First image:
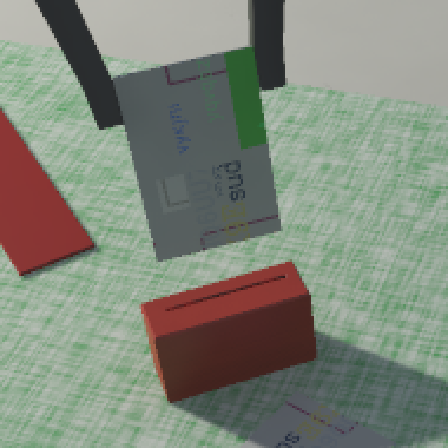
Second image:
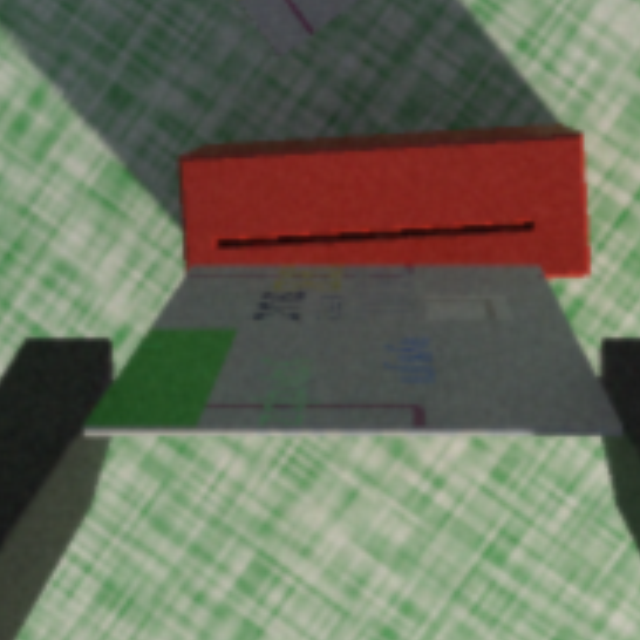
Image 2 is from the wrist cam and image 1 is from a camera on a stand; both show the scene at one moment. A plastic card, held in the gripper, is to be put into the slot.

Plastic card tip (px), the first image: [219, 246]
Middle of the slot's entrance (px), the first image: [227, 292]
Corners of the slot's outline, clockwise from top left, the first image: [168, 308], [283, 275], [284, 276], [169, 310]
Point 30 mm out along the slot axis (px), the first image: [217, 238]
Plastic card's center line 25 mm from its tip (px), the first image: [209, 196]
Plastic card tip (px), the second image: [366, 267]
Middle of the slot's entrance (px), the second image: [373, 234]
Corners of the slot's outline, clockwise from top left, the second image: [221, 239], [526, 222], [526, 229], [221, 247]
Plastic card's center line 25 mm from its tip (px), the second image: [363, 301]
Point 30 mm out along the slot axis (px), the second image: [368, 257]
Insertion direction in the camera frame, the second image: [0.02, -0.03, 1.00]
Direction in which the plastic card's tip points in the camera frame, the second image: [0.00, -0.09, 1.00]
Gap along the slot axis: 23.8 mm
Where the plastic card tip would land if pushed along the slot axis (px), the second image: [370, 248]
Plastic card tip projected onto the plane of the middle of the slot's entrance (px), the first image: [227, 288]
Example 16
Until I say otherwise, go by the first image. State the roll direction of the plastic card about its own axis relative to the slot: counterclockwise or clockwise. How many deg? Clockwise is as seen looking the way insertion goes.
3.4° clockwise
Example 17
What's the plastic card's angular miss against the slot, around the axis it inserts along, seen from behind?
3.4 degrees clockwise
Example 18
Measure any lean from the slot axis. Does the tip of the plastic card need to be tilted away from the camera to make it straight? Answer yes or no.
yes
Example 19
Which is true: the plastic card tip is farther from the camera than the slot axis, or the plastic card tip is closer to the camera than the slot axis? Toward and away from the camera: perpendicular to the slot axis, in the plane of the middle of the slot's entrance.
Farther
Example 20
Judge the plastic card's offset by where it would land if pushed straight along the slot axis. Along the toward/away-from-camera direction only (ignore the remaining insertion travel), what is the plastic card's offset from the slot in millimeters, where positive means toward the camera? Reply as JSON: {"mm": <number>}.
{"mm": -2.4}
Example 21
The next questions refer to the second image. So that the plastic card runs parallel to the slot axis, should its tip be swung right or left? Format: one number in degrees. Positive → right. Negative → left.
0.9
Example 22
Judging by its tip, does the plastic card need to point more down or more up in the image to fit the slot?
down
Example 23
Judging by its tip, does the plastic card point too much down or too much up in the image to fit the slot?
up
